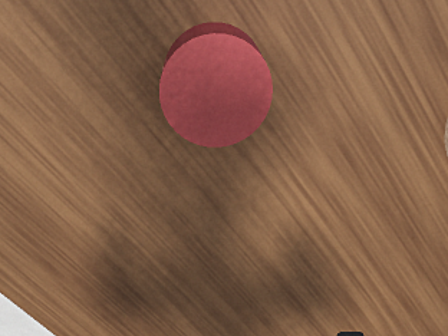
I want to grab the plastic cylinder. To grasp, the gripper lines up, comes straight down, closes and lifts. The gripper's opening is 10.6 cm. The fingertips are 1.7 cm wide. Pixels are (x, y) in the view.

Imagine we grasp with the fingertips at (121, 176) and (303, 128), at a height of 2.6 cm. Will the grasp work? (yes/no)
no
